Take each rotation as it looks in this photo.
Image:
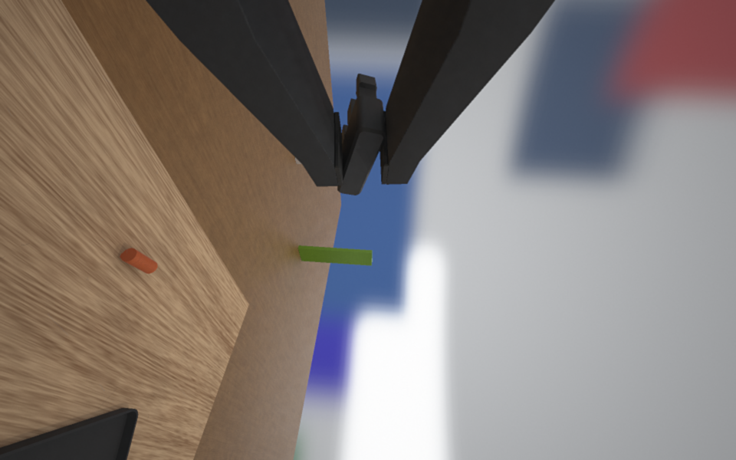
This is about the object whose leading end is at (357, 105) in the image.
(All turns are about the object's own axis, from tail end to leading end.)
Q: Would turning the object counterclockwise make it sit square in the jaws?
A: yes
